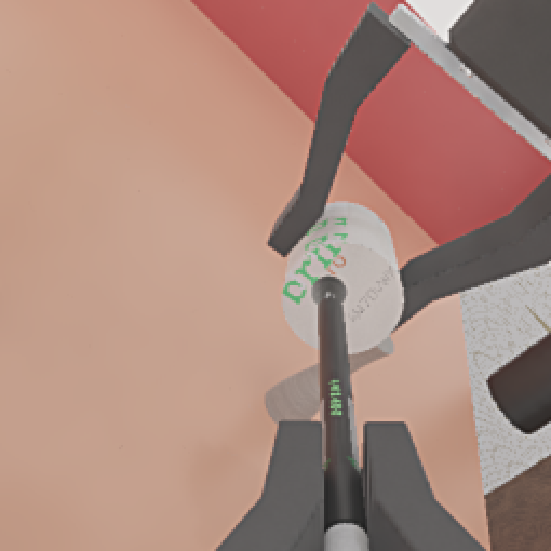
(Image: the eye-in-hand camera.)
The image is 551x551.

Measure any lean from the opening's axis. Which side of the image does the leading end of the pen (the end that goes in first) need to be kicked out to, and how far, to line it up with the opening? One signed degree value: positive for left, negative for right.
-2°

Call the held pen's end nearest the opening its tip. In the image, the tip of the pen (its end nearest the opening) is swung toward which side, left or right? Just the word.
left

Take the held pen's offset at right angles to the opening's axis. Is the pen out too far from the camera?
No

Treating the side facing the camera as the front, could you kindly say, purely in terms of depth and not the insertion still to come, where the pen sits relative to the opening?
In front of it

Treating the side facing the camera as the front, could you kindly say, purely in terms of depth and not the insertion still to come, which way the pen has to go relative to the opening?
Toward the back
